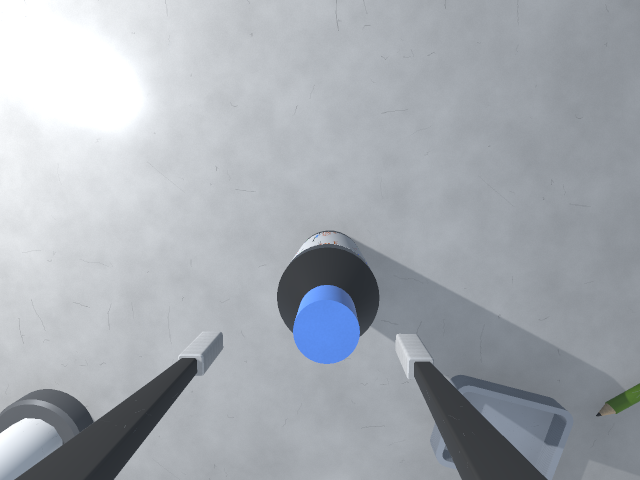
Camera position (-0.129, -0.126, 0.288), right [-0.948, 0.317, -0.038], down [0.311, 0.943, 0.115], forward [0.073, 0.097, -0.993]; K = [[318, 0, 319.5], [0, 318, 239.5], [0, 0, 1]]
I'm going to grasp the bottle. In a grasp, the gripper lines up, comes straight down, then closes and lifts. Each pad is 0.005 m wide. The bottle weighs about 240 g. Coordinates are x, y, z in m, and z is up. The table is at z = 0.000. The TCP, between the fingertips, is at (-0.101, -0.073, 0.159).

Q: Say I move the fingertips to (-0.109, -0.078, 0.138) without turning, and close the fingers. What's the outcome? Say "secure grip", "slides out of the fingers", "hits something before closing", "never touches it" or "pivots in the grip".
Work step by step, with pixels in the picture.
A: Open fingertips: (249, 309) and (399, 310)
Their height above the table: 0.138 m
Way in: clear.
The fingers overlap it by 0.021 m from their tips.
Width at the pads: 0.027 m
Once gripped, the pads press on it head-on.
Weight: about 240 g
Center of mass: (328, 279), 0.002 m horizontally from the middle of where it's gripped
The pads can hold that.
Answer: secure grip

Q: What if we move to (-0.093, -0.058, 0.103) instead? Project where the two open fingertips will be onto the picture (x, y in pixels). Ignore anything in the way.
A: (251, 328) and (371, 330)

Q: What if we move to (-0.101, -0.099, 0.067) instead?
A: (255, 251) and (358, 251)

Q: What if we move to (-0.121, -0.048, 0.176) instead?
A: (280, 407) and (476, 411)

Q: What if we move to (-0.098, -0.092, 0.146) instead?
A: (212, 293) and (370, 294)
